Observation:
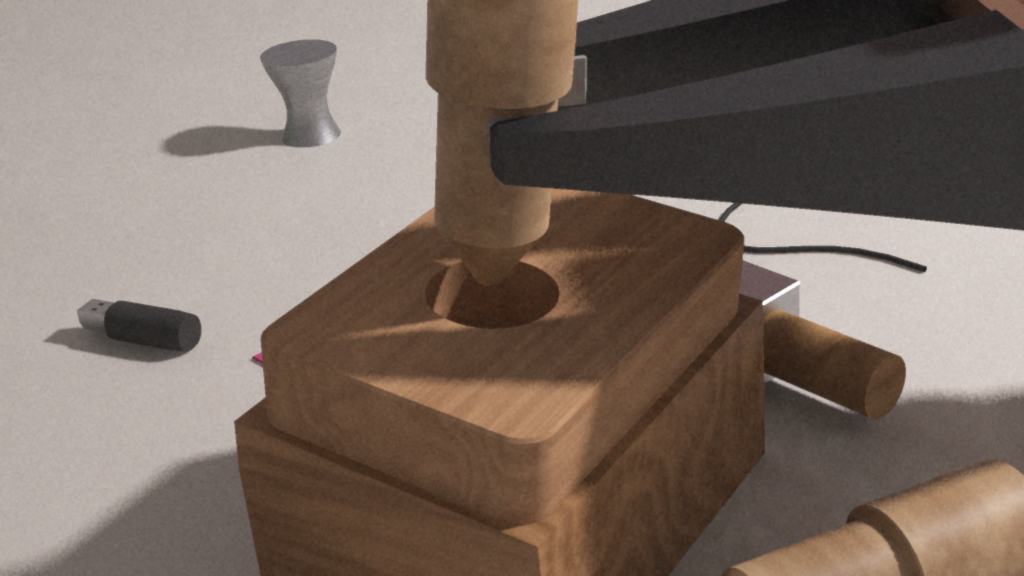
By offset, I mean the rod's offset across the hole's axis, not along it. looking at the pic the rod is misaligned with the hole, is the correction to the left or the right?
to the right
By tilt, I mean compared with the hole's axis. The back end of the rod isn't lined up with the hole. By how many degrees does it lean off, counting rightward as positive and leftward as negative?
+2°
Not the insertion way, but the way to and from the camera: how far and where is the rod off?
5.3 mm too far from the camera
